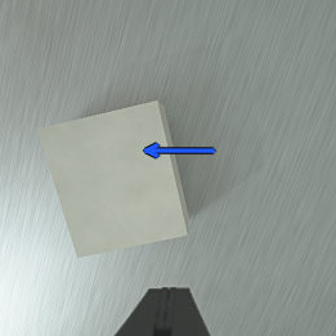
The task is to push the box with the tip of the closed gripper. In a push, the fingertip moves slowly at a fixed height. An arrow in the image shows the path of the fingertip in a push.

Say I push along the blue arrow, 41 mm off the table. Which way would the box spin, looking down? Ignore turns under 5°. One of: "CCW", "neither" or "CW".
CCW
